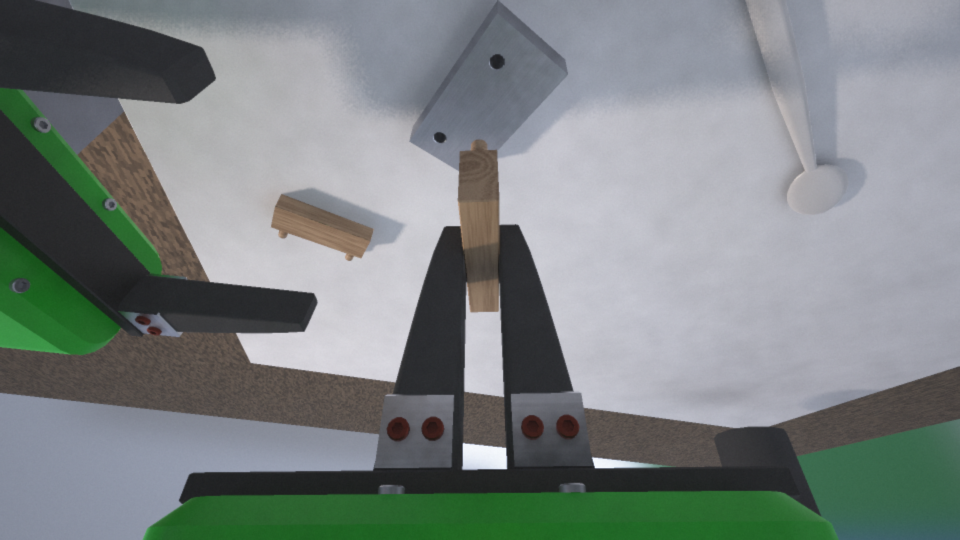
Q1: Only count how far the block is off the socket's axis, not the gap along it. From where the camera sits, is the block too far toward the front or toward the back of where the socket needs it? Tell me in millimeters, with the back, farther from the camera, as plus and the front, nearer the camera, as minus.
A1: +6.1 mm
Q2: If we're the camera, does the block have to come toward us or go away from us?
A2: toward us
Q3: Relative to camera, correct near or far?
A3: Near
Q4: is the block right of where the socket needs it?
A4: yes
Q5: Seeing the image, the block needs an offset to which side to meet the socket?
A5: The left
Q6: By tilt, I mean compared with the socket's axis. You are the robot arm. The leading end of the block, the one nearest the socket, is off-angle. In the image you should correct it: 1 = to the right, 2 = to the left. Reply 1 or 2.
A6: 1
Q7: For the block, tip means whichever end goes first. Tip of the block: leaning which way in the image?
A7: Left
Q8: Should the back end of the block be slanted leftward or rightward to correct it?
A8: It should be slanted leftward.
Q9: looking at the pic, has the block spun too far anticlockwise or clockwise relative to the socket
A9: anticlockwise
